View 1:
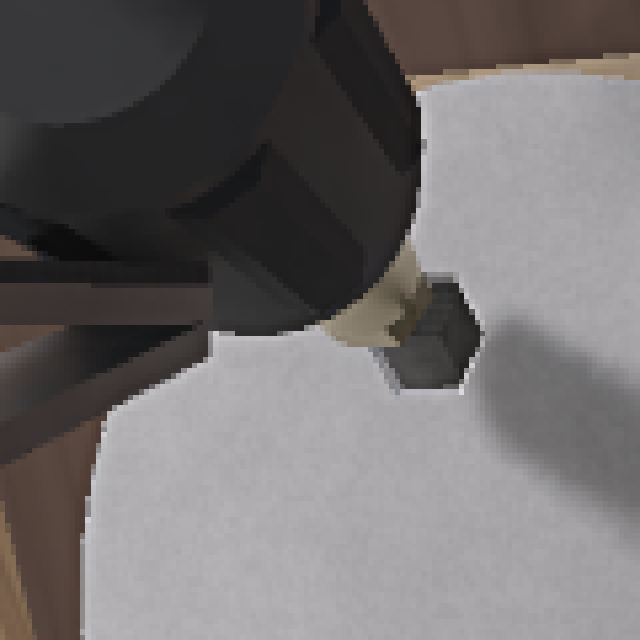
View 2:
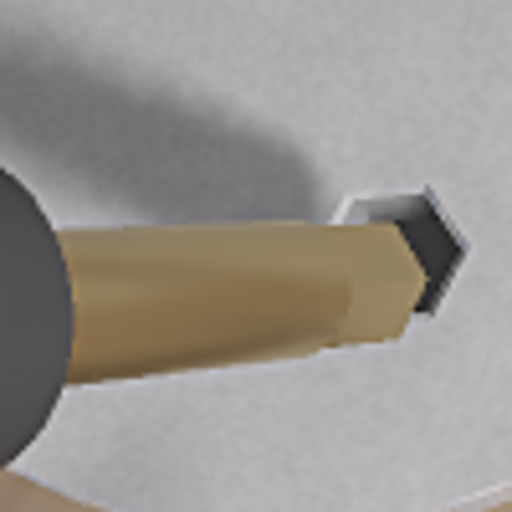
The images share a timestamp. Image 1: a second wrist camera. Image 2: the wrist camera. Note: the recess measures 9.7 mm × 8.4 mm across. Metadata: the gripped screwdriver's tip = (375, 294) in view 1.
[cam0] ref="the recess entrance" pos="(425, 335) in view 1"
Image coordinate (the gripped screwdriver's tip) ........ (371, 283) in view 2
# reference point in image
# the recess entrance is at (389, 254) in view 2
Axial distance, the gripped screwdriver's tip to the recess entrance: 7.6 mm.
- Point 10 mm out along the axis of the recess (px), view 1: (356, 337)
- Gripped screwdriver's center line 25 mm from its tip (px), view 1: (318, 235)
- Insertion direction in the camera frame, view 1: [0.53, 0.00, 0.85]
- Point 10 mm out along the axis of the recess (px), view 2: (368, 232)
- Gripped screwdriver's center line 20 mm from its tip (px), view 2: (199, 297)
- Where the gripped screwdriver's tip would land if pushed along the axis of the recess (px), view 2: (386, 298)
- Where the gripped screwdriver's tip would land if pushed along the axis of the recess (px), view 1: (426, 295)

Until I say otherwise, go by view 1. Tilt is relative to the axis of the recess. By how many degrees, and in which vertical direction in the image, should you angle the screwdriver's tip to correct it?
8° up

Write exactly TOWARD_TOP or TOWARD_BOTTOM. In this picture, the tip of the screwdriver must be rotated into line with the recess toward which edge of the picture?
TOWARD_TOP

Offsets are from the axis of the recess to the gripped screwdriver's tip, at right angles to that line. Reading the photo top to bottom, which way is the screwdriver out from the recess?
Toward the top

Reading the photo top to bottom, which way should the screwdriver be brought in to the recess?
Toward the bottom

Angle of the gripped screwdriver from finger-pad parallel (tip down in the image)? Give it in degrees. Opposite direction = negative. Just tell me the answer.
8

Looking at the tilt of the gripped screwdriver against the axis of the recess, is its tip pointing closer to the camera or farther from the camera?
Farther

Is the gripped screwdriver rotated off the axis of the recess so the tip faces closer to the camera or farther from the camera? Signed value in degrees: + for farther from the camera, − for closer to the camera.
23

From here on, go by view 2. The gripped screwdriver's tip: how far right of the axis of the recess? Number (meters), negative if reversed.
-0.0002
